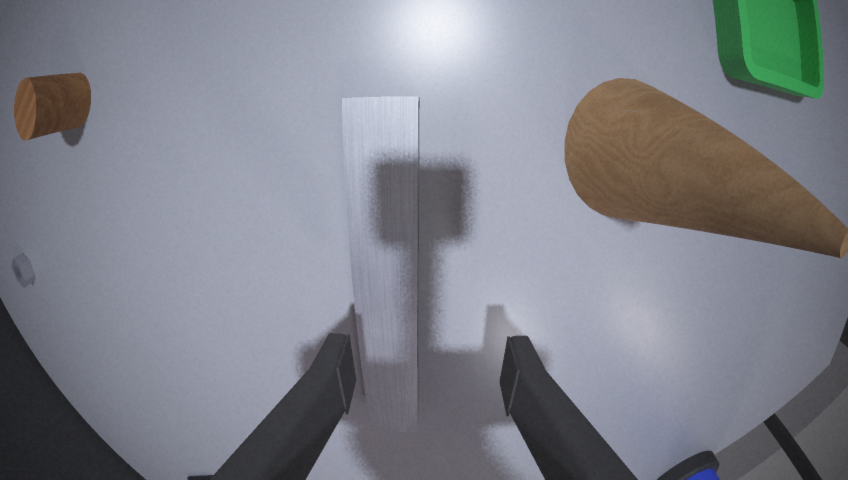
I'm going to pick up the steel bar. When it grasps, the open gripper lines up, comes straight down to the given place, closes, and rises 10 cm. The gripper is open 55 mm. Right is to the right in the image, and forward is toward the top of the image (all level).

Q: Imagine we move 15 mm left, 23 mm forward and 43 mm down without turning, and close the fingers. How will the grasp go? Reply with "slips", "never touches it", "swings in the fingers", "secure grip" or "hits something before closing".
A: secure grip

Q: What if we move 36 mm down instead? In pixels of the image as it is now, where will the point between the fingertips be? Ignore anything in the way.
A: (428, 307)

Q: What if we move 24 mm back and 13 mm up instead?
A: (427, 427)
